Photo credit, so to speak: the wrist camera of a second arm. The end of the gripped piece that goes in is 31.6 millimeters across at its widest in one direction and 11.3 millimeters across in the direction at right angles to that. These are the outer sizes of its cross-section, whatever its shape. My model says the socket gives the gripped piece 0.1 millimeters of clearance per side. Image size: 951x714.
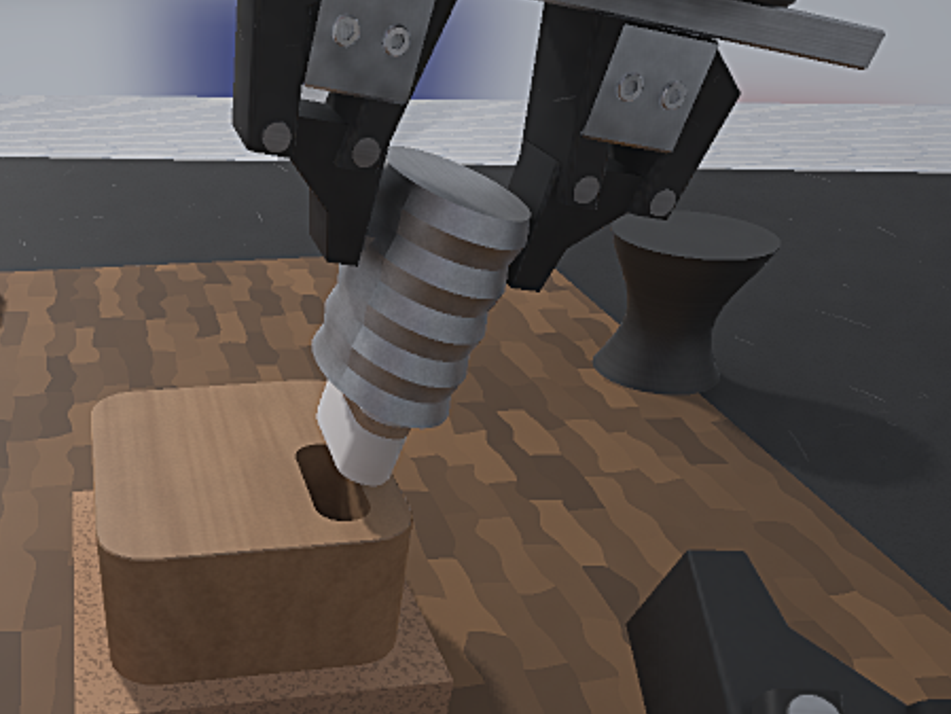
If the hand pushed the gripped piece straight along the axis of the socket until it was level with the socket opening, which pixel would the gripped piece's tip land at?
(348, 472)

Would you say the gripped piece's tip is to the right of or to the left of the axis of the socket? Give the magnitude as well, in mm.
3.5 mm right

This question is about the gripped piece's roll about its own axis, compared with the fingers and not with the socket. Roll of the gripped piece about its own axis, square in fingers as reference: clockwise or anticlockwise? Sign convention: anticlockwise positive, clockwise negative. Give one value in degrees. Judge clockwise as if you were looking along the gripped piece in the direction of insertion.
0

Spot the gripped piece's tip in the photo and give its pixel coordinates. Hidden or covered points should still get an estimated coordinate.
(350, 447)

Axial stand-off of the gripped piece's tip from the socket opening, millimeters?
6.3 mm

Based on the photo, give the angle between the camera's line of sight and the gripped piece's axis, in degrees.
65

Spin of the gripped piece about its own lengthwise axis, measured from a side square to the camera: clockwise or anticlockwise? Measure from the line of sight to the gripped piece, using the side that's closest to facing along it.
anticlockwise

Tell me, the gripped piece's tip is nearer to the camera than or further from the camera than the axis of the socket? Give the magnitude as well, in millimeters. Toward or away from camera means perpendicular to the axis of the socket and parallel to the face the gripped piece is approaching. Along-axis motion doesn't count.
3.7 mm further

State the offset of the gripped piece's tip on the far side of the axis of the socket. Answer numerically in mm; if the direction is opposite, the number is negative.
3.7

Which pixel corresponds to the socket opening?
(331, 480)

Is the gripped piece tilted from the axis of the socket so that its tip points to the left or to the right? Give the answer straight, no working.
left

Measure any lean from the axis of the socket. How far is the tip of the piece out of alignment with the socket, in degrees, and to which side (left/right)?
15 degrees, left

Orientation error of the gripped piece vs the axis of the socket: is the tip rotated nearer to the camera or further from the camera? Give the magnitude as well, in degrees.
3° nearer
